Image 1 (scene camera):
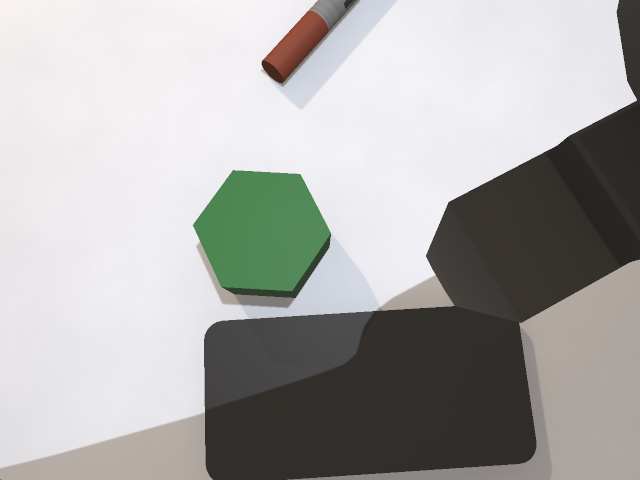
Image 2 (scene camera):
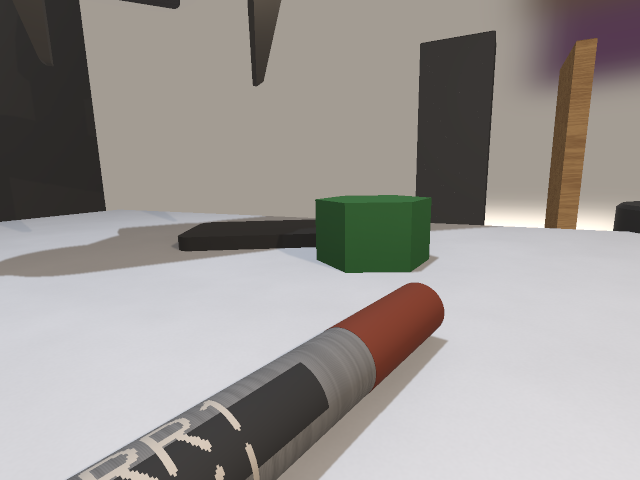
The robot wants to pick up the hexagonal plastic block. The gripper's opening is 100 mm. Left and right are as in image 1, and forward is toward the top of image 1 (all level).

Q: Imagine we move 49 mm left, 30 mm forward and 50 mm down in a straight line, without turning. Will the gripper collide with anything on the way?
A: No.
